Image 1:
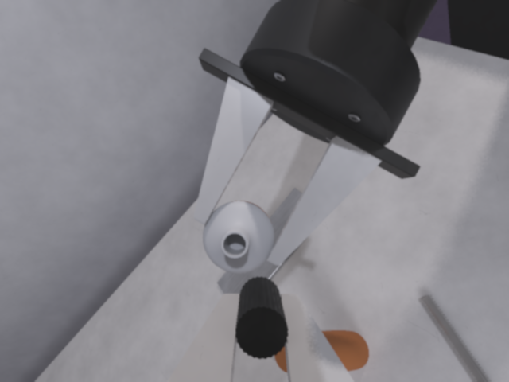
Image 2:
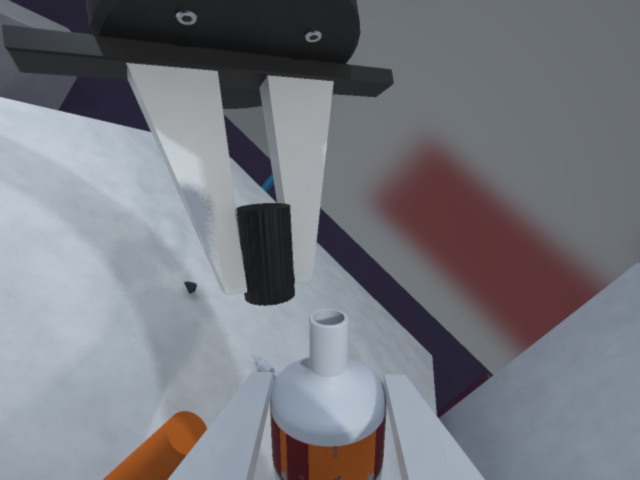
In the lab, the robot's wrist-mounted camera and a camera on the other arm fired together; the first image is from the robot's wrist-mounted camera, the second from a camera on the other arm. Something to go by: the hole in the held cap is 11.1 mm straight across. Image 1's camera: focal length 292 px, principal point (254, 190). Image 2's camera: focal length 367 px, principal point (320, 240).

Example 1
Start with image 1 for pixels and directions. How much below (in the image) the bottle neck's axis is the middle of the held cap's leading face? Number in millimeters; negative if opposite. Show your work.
Leading end at (259, 296), bottle neck at (234, 244)
Gap along the axis ≈ 0.6 mm
Pushed straight on, it lands at (259, 295)
Its miss has a component of 50.9 px toward the bottom of the picture
Scale that way ≈ 2.64 px/mm
Offset = 50.9 / 2.64 = 19.3 mm
=> +19.3

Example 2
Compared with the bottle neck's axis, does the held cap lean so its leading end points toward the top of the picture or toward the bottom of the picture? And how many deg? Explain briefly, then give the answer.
Leading end at (259, 296)
20 mm back along its center line: (261, 321)
If it were straight, that would be at (260, 317)
The difference has a component of 3.6 px toward the bottom of the picture
At about 3.27 px/mm, that's 3.6 / 3.27 = 1.1 mm
Its back end leans asin(1.1 / 20) = 3° that way, so its leading end points toward the top of the picture
=> 3 degrees up

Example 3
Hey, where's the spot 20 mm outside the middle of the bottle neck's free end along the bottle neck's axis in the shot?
(229, 254)

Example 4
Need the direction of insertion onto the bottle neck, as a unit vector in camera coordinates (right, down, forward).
[0.01, 0.03, 1.00]

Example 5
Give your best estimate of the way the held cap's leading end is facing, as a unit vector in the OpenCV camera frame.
[0.00, -0.02, 1.00]

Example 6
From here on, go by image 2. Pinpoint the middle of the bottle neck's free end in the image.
(328, 317)

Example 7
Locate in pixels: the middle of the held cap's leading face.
(270, 295)

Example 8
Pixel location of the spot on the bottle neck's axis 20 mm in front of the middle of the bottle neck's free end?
(329, 246)

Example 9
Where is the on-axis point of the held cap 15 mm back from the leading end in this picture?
(266, 247)

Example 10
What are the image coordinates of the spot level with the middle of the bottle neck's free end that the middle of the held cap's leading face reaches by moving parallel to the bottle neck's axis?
(270, 297)

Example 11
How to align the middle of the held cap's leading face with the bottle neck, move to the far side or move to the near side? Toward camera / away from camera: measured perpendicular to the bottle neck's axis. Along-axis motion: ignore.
Near side

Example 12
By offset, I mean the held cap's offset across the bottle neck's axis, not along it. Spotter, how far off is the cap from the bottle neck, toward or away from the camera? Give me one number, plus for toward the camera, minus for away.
-13.7 mm

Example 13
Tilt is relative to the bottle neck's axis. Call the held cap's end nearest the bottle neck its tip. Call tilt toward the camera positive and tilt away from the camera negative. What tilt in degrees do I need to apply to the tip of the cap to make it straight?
-3°

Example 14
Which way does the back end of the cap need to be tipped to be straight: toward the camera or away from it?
The back end needs to be tipped toward the camera.
